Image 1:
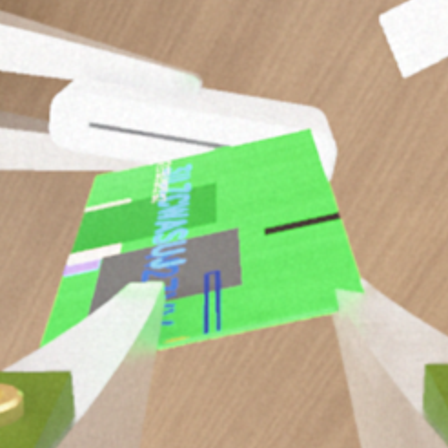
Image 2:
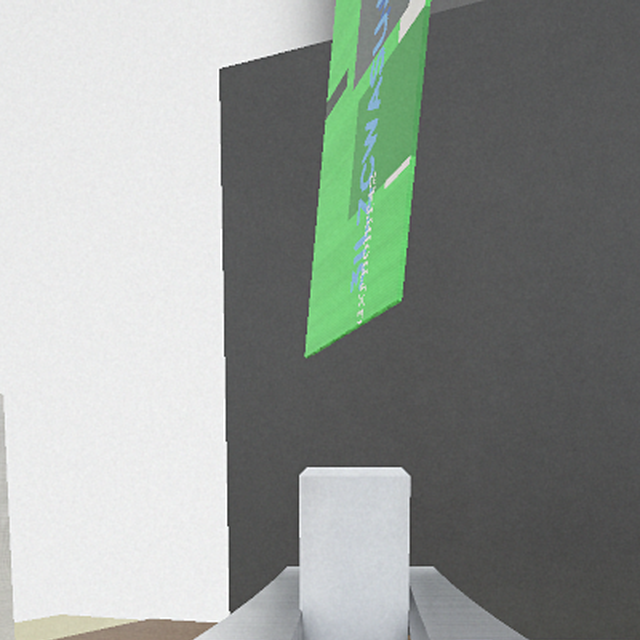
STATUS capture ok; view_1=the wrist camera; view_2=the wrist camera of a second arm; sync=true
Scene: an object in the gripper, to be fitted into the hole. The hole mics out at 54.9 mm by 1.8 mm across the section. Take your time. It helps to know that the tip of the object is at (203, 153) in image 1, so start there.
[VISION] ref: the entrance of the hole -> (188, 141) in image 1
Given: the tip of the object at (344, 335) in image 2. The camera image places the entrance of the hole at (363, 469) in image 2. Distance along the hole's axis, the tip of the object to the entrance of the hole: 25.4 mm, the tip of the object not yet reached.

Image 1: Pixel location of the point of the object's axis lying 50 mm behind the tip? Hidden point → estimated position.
(200, 240)
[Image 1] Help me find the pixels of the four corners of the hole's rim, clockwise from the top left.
(90, 121), (285, 154), (284, 160), (89, 128)
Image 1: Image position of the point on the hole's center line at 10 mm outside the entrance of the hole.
(185, 150)
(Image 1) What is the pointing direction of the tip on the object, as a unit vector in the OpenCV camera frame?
[-0.04, -0.49, 0.87]
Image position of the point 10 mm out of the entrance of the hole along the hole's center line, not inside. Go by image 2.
(363, 415)
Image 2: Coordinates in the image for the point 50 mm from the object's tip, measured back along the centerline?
(369, 61)
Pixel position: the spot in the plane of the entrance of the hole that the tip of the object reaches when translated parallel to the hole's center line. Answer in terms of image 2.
(344, 469)
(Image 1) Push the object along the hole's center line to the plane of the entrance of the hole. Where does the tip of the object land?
(208, 130)
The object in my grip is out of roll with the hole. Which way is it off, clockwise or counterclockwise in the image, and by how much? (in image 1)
Counterclockwise, by 22°.
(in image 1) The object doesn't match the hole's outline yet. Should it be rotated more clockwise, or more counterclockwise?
It should be rotated more clockwise.
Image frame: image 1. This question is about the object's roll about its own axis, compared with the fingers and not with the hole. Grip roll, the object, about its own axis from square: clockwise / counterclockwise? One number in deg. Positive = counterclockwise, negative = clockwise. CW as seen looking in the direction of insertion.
12
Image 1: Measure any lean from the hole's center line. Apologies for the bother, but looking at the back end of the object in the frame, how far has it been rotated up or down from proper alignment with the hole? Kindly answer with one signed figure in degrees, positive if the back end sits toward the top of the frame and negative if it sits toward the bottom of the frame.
-6°
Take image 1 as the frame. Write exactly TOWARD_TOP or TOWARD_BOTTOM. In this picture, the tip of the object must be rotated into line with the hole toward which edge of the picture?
TOWARD_BOTTOM
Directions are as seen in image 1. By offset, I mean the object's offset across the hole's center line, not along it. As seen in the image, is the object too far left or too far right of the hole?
Too far right
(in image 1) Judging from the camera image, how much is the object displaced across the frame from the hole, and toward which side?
5.7 mm toward the right
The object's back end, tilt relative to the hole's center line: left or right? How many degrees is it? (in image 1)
Right, 3 degrees
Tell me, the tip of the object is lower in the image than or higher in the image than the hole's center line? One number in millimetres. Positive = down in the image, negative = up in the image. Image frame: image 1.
-3.0
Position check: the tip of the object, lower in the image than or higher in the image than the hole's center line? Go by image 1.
Higher
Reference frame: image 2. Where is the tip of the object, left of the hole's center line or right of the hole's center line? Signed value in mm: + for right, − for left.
-3.6
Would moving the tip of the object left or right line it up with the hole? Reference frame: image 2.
Right
